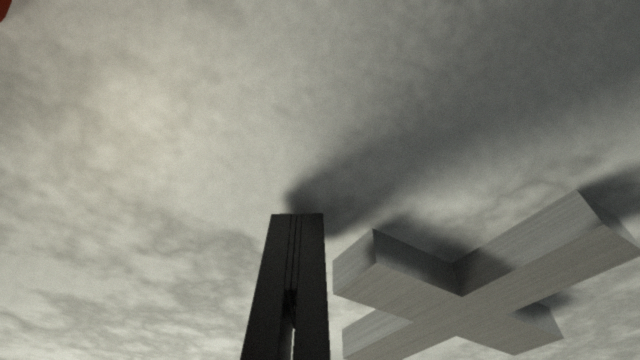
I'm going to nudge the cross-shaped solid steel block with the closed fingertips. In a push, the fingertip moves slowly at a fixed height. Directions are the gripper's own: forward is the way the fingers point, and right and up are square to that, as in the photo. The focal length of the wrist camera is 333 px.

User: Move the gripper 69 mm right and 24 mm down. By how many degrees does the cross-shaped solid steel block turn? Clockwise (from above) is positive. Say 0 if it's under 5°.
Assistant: 27
